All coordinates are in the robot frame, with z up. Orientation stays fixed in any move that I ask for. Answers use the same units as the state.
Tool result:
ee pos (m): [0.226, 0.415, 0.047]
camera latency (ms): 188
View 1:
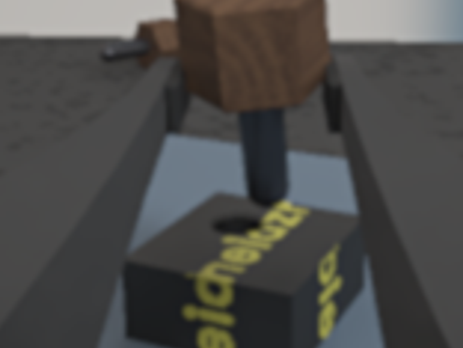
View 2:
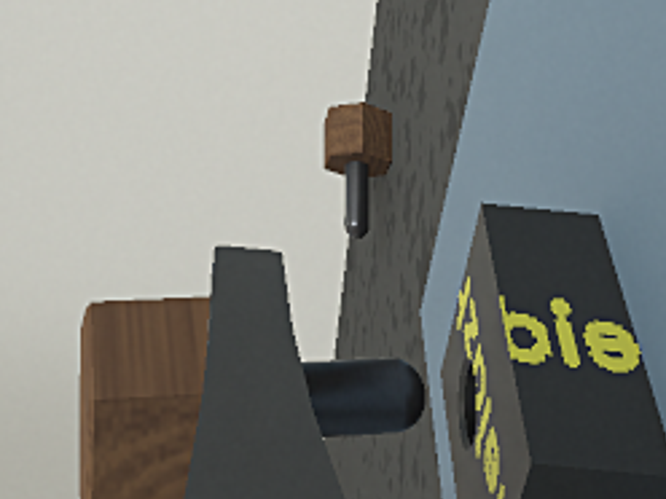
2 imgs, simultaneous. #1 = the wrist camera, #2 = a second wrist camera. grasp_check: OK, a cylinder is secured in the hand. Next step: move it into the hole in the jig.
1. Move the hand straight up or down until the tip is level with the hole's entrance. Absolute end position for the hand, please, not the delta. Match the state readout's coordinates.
[0.226, 0.415, 0.040]
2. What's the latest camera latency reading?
188 ms
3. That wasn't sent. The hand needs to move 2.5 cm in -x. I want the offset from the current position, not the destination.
[-0.025, 0.000, 0.000]
